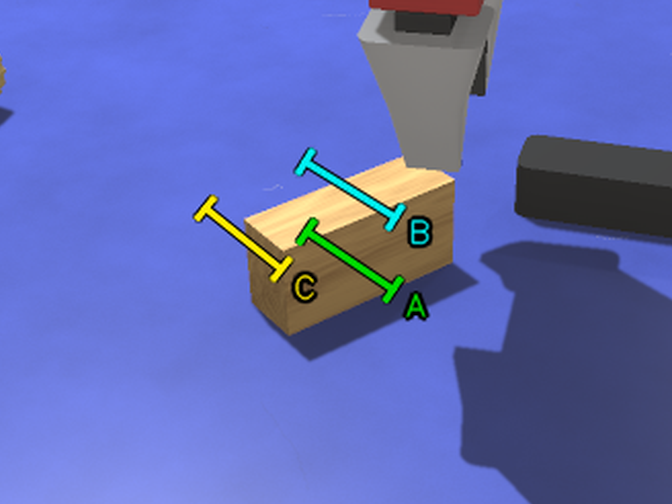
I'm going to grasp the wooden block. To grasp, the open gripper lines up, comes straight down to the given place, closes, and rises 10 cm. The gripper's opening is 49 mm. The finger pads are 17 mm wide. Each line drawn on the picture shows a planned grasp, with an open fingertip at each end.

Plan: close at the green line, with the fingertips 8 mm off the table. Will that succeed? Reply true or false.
true
